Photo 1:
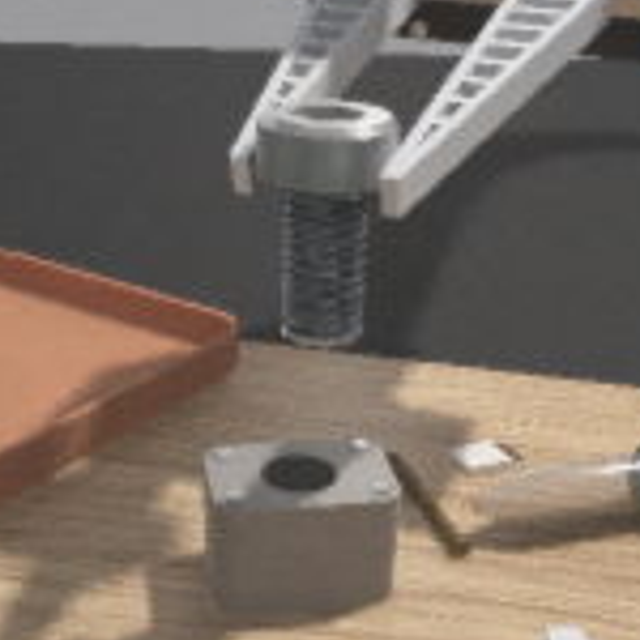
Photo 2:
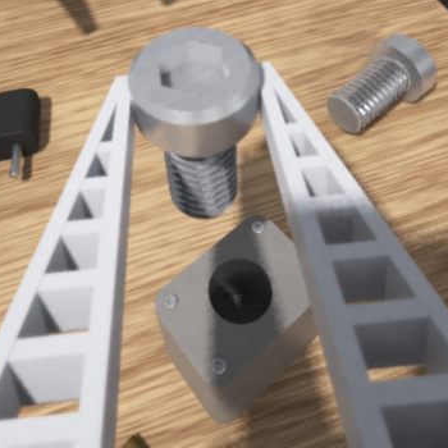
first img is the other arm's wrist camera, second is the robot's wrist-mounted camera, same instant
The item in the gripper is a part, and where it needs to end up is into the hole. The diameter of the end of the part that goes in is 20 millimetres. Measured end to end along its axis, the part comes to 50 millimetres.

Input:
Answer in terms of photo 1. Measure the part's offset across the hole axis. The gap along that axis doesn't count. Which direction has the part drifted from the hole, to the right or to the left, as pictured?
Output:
It has drifted to the right.
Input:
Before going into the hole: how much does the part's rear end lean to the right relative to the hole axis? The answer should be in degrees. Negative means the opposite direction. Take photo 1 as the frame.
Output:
-1
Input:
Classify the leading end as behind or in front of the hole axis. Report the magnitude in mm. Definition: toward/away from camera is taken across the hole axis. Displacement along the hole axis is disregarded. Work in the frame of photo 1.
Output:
In front, 10.7 mm
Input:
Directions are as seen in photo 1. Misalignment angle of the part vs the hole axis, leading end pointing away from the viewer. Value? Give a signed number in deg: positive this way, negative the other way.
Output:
-1
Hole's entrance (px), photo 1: (299, 473)
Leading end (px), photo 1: (321, 331)
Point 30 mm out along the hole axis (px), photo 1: (303, 370)
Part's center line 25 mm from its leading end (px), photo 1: (324, 228)
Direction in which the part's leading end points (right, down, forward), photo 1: [-0.05, 0.87, 0.49]
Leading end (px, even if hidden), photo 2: (203, 189)
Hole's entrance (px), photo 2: (240, 289)
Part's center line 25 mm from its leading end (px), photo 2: (198, 134)
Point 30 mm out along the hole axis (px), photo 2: (236, 241)
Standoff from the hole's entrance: 45.0 mm
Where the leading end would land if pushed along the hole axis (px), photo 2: (213, 266)
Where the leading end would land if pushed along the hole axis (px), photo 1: (314, 494)
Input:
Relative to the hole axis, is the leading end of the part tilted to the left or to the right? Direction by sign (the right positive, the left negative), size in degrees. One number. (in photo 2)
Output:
-1
